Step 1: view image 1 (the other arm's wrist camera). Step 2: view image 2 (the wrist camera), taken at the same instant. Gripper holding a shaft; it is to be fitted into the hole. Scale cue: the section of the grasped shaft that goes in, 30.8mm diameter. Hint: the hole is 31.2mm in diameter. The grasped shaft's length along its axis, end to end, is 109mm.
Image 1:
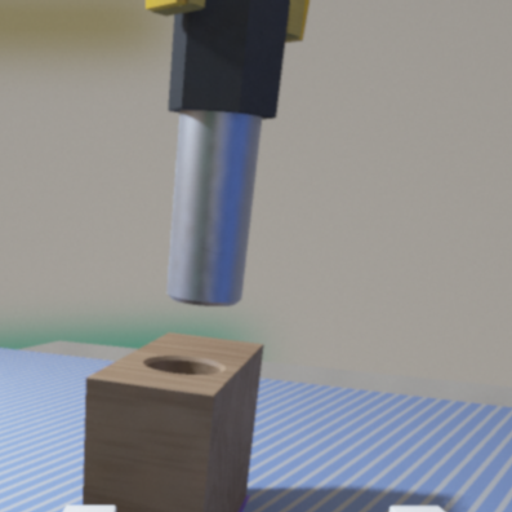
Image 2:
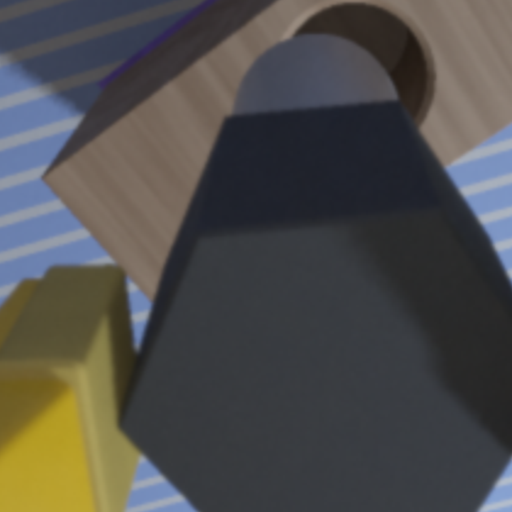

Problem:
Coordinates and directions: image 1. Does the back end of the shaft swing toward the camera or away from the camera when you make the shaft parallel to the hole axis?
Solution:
away

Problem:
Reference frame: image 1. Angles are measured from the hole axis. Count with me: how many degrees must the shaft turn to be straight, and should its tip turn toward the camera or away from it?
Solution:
2.0 degrees, toward the camera.

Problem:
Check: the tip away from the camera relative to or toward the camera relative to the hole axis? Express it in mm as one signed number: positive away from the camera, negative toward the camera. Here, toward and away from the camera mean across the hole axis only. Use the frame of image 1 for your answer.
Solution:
5.4

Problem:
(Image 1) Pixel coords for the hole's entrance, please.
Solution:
(184, 364)

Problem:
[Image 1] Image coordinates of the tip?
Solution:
(203, 300)

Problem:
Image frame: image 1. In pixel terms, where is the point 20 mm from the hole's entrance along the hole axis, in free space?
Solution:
(188, 316)

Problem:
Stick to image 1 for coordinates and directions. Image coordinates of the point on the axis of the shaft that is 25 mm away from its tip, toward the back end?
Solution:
(209, 236)

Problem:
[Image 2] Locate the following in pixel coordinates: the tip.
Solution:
(316, 117)

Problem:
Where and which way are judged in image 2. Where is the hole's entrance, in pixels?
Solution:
(353, 82)

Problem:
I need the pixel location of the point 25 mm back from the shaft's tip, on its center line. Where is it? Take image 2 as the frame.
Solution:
(319, 154)

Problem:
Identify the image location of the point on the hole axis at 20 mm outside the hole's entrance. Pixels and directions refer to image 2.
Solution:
(357, 107)

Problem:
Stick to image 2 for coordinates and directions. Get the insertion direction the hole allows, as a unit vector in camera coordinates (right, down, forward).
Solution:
[-0.03, -0.51, 0.86]

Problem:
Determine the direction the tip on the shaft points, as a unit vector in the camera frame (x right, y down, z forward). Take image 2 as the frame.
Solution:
[-0.05, -0.48, 0.88]

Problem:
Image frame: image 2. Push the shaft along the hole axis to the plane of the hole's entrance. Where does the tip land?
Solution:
(316, 83)

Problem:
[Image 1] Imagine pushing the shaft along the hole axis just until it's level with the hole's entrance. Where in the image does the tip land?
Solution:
(198, 363)
